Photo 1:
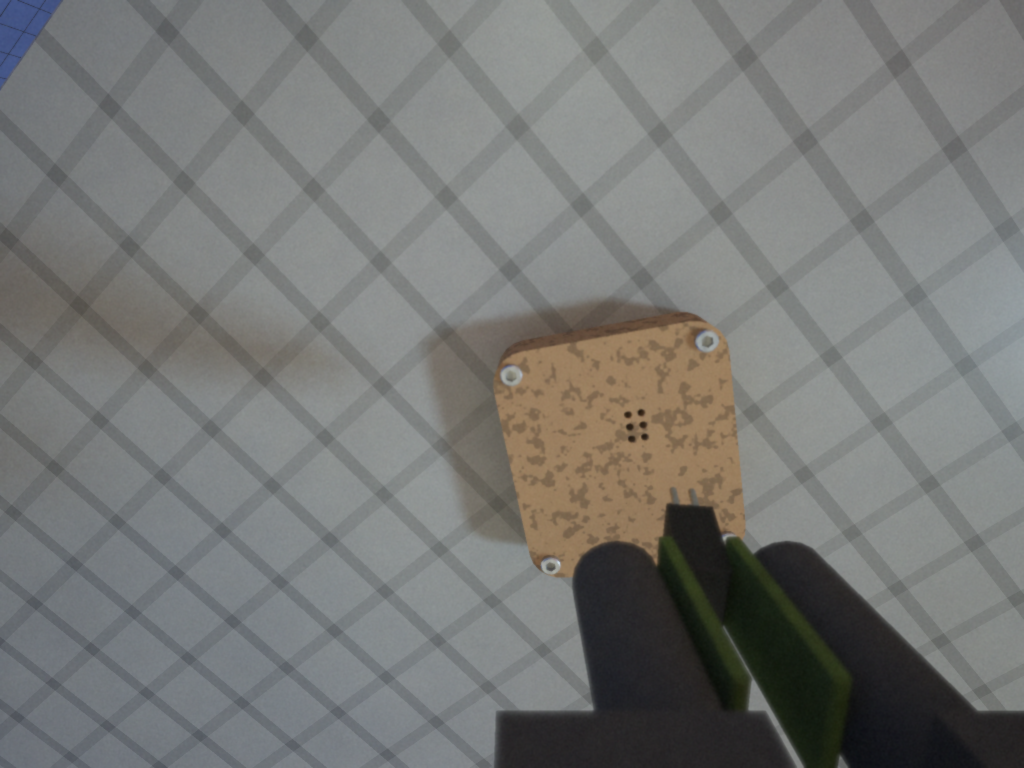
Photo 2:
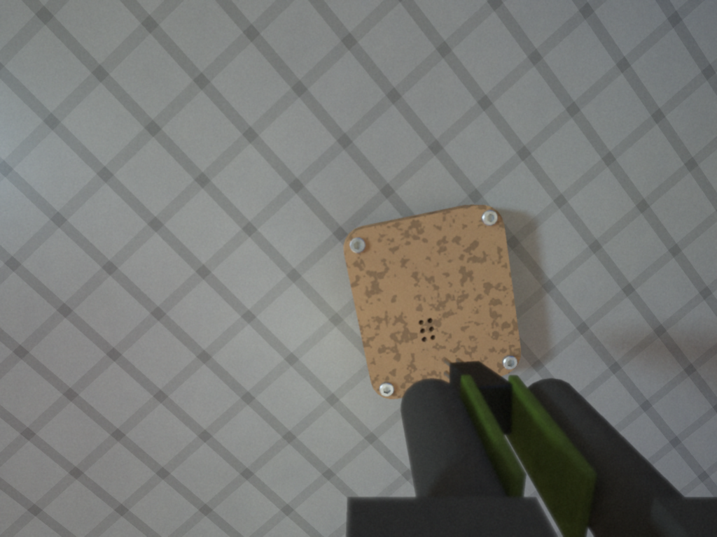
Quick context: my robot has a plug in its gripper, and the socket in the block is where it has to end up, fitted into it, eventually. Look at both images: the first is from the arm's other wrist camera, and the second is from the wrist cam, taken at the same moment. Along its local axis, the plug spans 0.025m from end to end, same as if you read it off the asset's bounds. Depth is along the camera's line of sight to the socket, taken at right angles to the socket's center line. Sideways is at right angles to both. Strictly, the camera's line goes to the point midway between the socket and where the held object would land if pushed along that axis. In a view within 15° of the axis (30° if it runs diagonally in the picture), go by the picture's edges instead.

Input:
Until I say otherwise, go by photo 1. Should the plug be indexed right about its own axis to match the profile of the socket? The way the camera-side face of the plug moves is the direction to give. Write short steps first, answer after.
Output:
Across its leading end, its midline runs from (668, 505) to (692, 506)
Matched to the socket, that would run from (668, 507) to (692, 505)
So it's rolled about 11° right
So: no
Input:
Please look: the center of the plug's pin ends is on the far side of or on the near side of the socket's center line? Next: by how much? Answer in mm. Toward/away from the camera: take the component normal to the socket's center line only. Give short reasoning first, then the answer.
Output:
Photo 1: leading end at (680, 506), socket at (636, 426)
Photo 2: leading end at (452, 372), socket at (427, 330)
Let g be the gap along the axis, d the offset away from photo 1's camera, and s the offset to the right in photo 1
s ≈ 2.0 mm
In photo 1 it looks 17.5 mm out along the axis: 0.39 g + 0.92 d - 0.02 s = 17.5
In photo 2 it looks 13.5 mm out along the axis: 0.39 g - 0.9 d - 0.18 s = 13.5
Solving: g = 40.2 mm, d = 2.0 mm
So: far side, 2.0 mm
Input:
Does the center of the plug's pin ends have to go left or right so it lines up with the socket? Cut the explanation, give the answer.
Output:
left
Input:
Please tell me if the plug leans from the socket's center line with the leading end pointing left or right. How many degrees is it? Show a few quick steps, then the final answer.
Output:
Leading end at (680, 506)
20 mm back along its center line: (695, 575)
If it were straight, that would be at (708, 567)
The difference has a component of 14.5 px left
At about 6.26 px/mm, that's 14.5 / 6.26 = 2.3 mm
Its rear end leans asin(2.3 / 20) = 7° that way, so its leading end points right
So: right, 7°
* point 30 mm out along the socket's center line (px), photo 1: (657, 477)
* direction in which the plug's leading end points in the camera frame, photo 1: [0.15, -0.37, 0.92]
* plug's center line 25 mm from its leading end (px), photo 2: (495, 410)
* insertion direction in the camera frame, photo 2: [-0.06, -0.17, 0.98]
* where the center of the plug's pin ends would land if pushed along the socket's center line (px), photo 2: (420, 327)
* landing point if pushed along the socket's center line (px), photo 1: (646, 430)
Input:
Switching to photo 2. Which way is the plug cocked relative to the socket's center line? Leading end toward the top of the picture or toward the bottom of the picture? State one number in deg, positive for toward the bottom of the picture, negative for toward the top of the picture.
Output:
5
